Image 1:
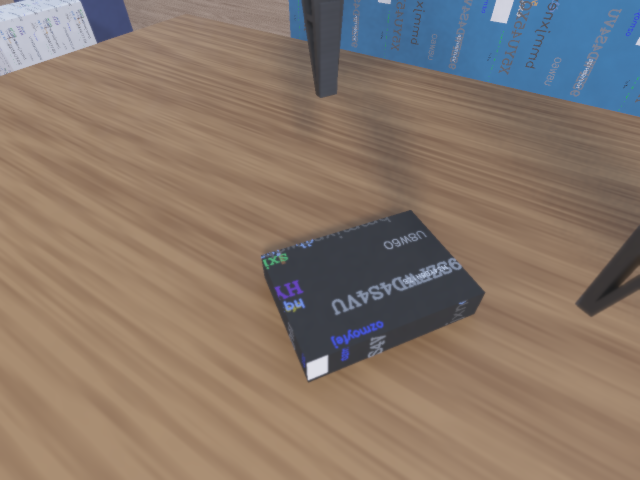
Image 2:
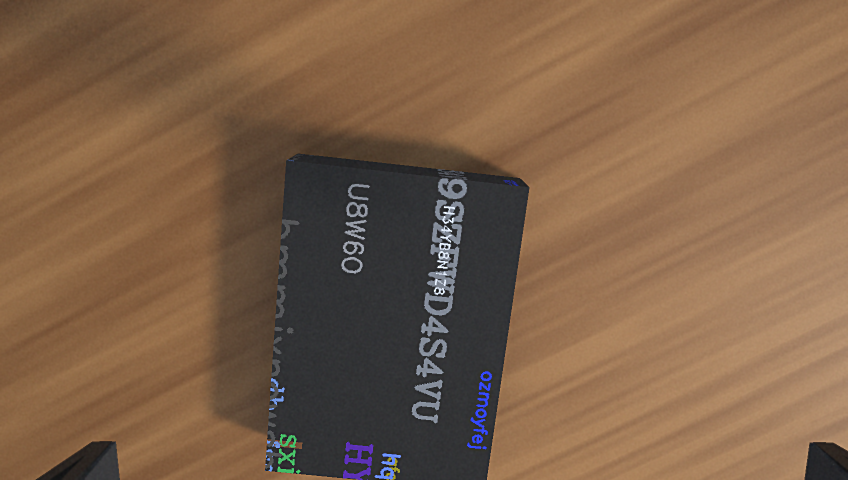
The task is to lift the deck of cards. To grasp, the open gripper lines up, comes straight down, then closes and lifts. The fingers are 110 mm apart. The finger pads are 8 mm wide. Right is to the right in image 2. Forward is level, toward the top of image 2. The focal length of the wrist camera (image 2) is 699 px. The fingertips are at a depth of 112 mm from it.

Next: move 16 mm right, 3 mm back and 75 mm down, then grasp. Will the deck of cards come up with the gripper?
No.

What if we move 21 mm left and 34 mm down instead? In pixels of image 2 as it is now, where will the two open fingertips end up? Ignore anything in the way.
(87, 376) and (619, 376)
